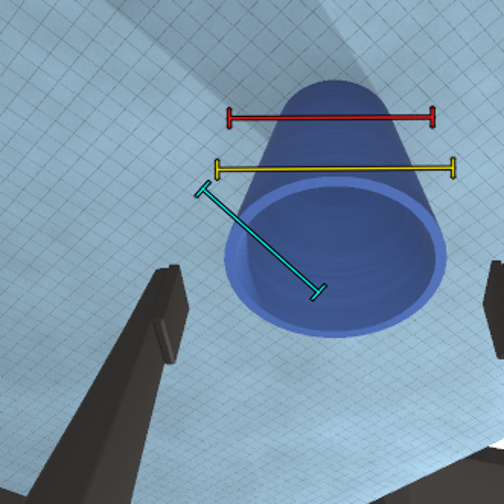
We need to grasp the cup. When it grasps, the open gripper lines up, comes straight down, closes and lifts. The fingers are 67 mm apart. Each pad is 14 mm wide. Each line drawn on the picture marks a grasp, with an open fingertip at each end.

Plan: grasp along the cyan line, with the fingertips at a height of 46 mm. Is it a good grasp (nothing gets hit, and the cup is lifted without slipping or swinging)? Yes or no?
No
